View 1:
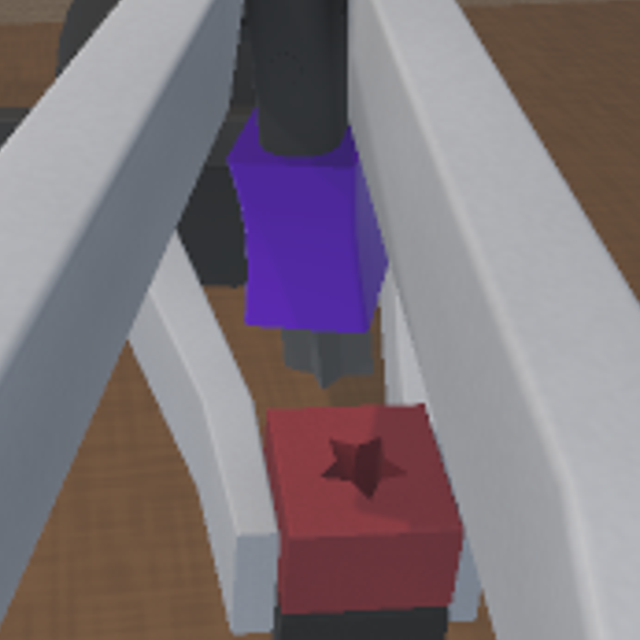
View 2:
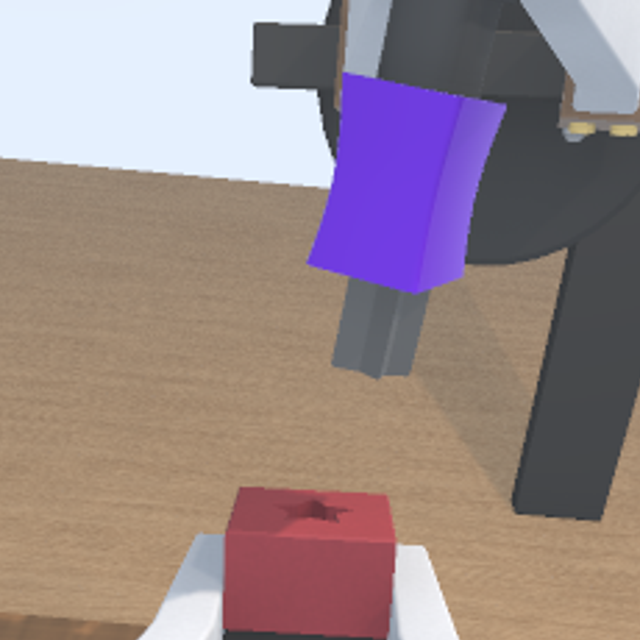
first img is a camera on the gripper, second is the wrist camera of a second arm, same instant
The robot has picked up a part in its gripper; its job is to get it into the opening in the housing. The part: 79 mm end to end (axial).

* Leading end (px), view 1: (331,362)
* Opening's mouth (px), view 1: (361,464)
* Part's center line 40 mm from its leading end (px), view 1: (306,49)
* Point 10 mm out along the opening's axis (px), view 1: (369,402)
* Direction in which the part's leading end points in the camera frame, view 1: [0.09, 0.92, 0.38]
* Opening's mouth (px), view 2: (312,510)
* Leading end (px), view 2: (366,367)
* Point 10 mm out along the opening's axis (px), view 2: (316,435)
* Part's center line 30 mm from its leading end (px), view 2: (425,107)
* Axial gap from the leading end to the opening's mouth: 18.4 mm
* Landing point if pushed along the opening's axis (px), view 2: (356,508)
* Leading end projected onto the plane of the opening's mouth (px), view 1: (318,480)

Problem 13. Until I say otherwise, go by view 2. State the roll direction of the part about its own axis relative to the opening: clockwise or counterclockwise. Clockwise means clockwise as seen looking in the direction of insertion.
Clockwise

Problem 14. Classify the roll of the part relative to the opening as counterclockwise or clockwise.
Clockwise

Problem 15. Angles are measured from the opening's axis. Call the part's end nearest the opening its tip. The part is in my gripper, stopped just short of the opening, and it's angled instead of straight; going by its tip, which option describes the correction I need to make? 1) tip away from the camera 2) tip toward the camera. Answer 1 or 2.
2

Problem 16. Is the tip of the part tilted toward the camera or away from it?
away

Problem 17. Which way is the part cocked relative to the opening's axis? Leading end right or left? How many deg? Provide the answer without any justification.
Left, 8.3°

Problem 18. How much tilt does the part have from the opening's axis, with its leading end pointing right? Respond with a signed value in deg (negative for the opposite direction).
-8.3

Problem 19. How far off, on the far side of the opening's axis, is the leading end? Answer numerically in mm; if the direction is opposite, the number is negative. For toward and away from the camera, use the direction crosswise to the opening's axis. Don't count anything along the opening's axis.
2.4

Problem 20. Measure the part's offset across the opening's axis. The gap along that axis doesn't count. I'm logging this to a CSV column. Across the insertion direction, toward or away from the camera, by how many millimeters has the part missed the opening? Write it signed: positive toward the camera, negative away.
-2.4

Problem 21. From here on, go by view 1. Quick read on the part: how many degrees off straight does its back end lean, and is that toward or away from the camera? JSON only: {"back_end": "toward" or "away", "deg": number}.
{"back_end": "away", "deg": 3.3}

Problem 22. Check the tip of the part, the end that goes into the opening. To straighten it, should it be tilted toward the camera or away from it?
Away from it

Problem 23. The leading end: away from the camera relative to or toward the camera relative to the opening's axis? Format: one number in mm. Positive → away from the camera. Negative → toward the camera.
-3.7

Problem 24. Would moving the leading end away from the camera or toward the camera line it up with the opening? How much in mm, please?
Away, 3.7 mm
